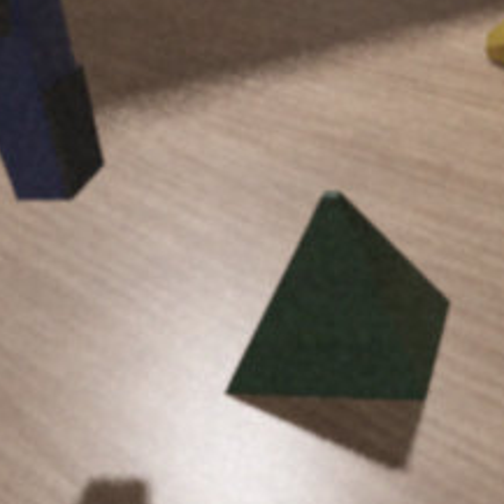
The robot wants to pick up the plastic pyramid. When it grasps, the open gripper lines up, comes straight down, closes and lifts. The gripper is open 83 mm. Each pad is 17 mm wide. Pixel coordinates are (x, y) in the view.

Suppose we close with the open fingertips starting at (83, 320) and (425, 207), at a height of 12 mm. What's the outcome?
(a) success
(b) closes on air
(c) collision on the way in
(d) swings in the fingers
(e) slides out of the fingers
e
